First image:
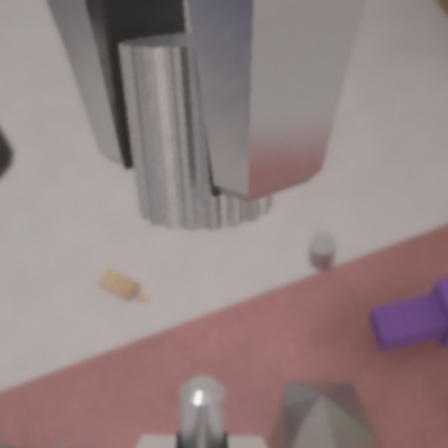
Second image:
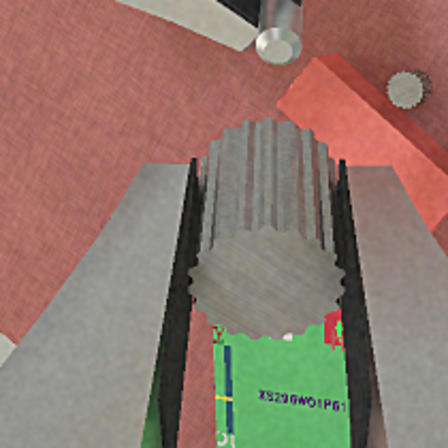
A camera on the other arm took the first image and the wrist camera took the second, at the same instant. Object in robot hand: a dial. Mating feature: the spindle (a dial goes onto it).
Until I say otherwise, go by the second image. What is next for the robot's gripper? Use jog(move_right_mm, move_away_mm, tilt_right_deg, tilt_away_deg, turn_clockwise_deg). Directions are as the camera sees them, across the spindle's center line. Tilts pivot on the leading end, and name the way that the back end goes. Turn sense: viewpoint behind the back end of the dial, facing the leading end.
jog(0.0, 0.0, -3, 4, 0)
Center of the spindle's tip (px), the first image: [202, 383]
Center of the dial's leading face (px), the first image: [205, 207]
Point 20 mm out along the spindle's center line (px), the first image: [204, 273]
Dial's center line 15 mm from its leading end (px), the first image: [198, 92]
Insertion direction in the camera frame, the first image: [-0.03, 0.84, 0.54]
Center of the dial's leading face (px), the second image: [268, 173]
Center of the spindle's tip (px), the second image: [278, 51]
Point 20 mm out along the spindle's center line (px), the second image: [271, 127]
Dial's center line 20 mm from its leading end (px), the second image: [266, 279]
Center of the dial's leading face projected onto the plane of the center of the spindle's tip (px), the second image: [278, 51]
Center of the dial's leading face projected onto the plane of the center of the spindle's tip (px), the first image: [203, 383]
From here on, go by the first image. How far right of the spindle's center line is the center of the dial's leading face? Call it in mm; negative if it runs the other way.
0.0
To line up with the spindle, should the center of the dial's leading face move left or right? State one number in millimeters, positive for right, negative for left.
0.0
